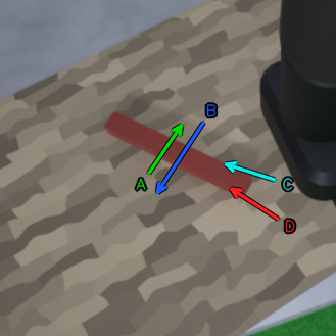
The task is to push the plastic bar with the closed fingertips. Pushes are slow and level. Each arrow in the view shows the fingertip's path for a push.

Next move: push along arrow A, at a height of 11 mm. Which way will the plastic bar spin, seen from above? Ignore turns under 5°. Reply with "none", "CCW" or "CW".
CW
